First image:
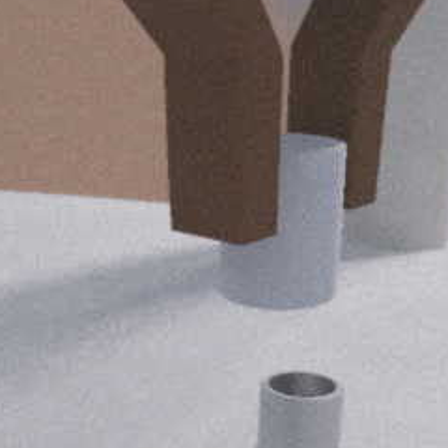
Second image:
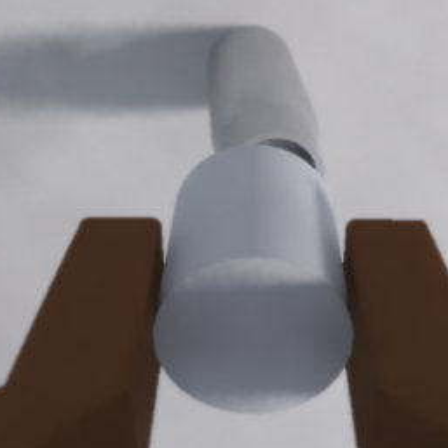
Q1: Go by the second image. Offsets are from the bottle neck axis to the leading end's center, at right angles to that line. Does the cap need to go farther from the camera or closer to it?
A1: Farther from the camera, by 4.4 mm.
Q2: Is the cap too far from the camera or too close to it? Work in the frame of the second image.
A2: Too close to the camera, by 4.4 mm.
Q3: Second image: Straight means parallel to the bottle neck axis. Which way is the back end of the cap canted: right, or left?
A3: It's canted left.
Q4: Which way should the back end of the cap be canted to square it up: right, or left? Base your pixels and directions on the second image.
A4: It should be canted right.
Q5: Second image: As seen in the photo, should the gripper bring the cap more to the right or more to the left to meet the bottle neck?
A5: It should bring it more to the right.
